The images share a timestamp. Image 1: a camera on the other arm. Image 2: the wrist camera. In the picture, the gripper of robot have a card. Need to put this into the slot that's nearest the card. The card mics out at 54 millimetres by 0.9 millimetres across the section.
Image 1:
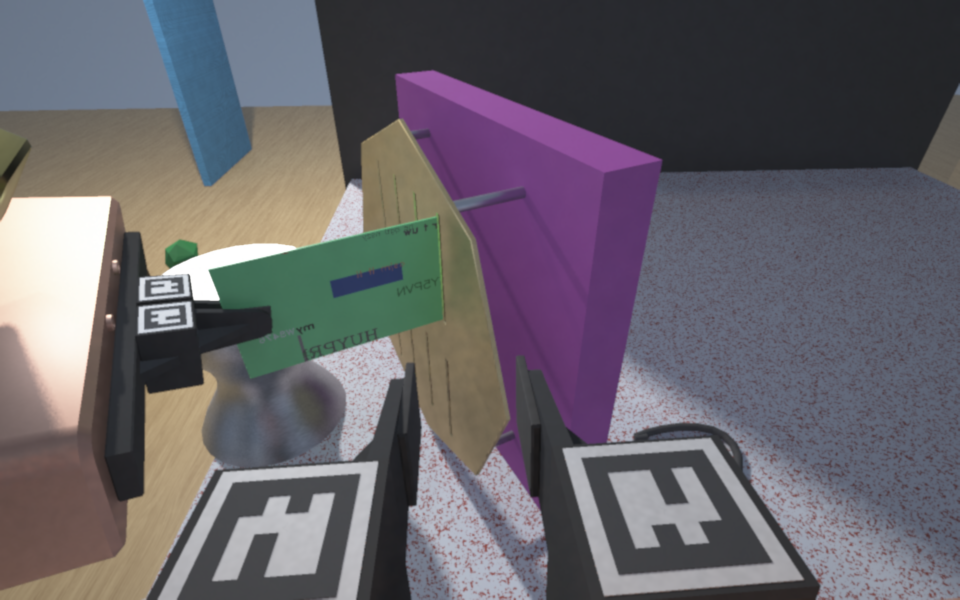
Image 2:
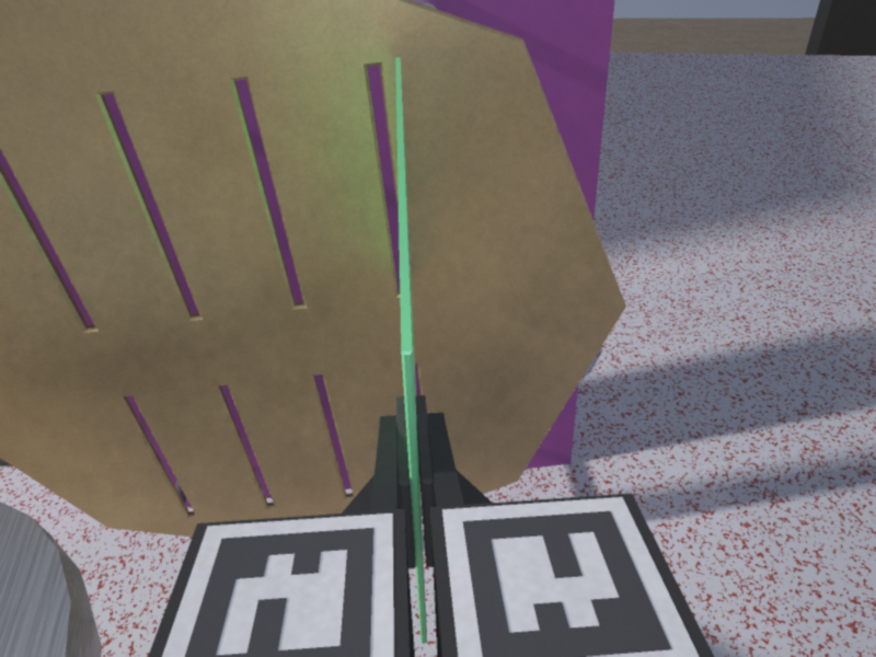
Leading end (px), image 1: (440, 271)
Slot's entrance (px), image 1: (441, 272)
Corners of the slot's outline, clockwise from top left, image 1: (436, 214), (439, 216), (445, 323), (443, 320)
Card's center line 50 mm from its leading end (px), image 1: (325, 302)
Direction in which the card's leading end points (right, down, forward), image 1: [0.90, -0.27, 0.35]
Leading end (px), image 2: (404, 186)
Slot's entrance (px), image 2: (390, 194)
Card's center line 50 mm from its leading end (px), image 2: (409, 329)
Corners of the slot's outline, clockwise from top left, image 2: (366, 67), (379, 65), (408, 294), (398, 295)
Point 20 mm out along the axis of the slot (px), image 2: (392, 239)
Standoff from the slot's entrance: 2.1 mm
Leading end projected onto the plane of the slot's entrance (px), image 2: (404, 182)
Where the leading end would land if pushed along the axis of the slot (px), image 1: (444, 270)

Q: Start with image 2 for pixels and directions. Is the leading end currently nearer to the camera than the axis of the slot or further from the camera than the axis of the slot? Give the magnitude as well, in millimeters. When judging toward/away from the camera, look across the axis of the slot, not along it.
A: Nearer, 2.9 mm

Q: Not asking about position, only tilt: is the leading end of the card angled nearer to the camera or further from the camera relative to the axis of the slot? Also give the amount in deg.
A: Nearer, 1 degree

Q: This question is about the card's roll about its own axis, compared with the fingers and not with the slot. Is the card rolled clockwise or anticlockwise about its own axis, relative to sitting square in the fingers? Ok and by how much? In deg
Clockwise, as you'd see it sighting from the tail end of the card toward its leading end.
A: 0 degrees

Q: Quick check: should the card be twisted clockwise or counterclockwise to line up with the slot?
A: counterclockwise

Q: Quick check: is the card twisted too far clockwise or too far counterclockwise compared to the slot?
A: clockwise

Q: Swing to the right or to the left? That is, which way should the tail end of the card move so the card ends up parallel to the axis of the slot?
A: Right

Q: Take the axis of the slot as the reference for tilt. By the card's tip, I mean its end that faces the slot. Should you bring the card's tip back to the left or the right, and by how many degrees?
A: The left, 2°

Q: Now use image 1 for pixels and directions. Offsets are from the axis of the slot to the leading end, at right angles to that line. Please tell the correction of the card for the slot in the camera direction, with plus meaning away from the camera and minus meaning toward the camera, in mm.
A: +4.4 mm

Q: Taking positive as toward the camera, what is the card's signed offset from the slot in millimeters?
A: +4.4 mm

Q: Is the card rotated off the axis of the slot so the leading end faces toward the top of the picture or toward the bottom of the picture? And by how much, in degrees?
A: 0 degrees
